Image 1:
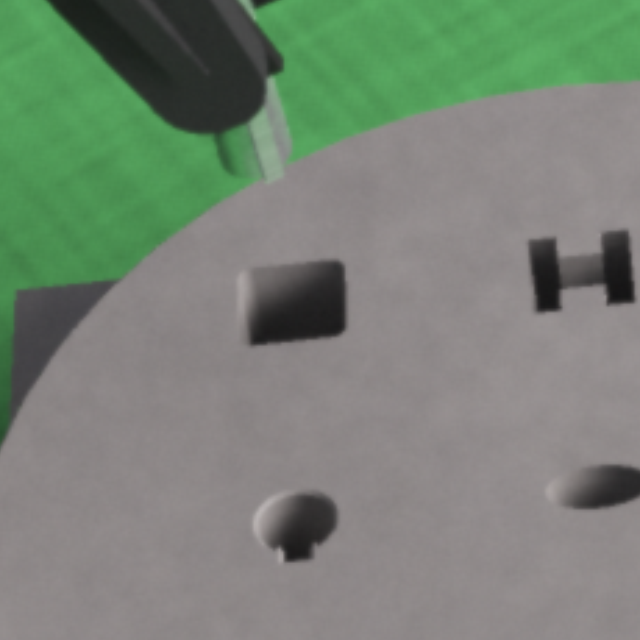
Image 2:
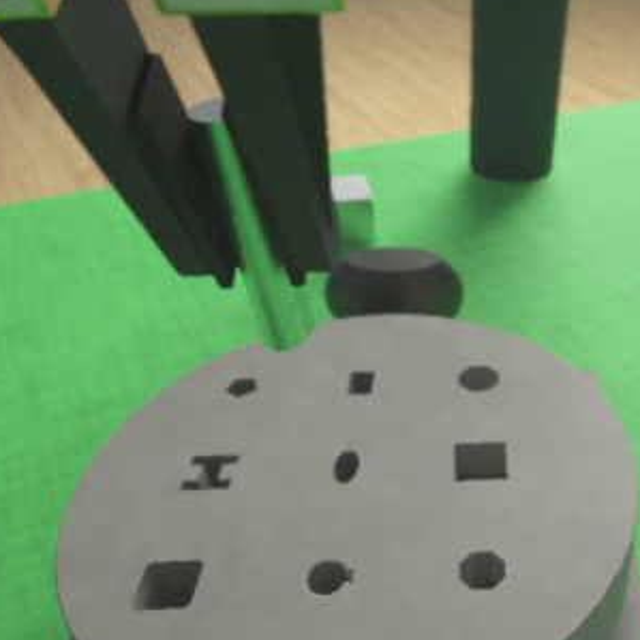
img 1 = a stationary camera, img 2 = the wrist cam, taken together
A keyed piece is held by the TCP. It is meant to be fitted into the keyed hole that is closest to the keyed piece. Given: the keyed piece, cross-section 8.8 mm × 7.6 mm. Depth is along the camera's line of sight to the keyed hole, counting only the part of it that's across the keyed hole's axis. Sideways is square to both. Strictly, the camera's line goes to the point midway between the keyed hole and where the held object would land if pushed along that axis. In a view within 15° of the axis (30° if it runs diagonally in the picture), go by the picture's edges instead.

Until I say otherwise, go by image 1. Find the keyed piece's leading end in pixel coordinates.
(256, 152)
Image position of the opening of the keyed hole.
(296, 520)
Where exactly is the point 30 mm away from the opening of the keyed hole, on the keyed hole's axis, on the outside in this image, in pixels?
(259, 337)
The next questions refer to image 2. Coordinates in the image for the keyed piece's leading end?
(285, 336)
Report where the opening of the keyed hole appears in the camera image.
(326, 577)
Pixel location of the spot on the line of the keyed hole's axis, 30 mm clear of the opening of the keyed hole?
(298, 481)
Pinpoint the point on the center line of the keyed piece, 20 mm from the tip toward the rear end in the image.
(254, 232)
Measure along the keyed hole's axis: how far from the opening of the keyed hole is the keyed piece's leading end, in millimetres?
60.7 mm
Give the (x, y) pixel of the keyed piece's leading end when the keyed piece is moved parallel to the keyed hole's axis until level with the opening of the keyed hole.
(343, 562)
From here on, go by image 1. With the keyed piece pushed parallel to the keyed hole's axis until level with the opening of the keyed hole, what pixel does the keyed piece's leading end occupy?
(330, 538)
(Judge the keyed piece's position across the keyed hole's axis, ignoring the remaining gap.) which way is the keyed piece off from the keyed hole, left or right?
right
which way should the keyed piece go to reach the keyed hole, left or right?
left
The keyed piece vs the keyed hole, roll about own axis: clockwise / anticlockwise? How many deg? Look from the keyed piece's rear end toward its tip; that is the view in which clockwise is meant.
Anticlockwise, 24 degrees
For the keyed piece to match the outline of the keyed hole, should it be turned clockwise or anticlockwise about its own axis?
Clockwise
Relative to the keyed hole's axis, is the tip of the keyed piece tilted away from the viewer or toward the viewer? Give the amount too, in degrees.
Toward, 1 degree
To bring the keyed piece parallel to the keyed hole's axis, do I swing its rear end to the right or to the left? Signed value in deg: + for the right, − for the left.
4
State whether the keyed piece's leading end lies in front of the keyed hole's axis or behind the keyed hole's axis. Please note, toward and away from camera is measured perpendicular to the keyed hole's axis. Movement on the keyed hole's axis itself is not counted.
In front
